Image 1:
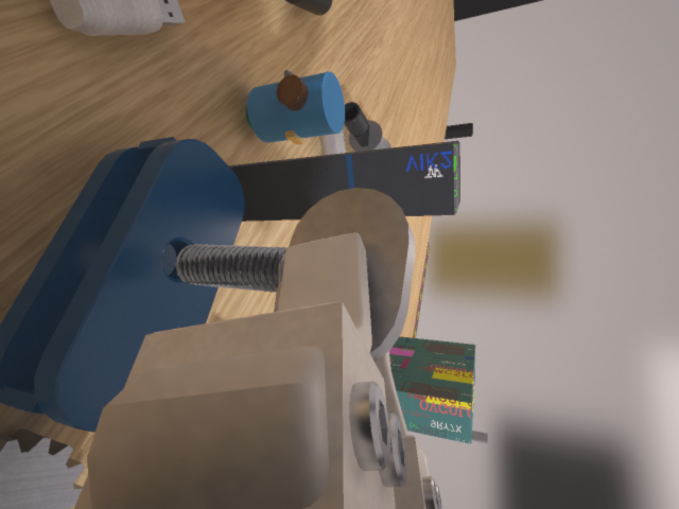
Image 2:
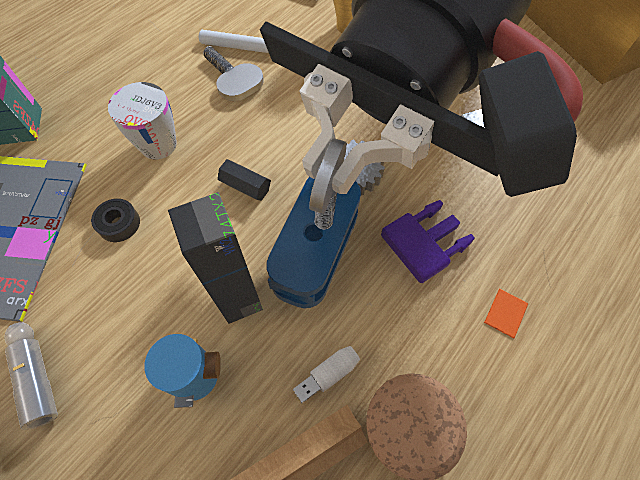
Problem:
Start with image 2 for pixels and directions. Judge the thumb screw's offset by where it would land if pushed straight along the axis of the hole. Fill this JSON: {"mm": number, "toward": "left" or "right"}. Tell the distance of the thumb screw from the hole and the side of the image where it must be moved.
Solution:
{"mm": 5, "toward": "left"}

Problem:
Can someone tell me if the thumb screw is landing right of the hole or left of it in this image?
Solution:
It's landing right of it.

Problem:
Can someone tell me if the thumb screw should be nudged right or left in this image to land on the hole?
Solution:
It should be nudged left.

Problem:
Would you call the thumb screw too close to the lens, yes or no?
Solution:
No

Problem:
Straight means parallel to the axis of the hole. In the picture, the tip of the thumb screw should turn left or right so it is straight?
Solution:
right
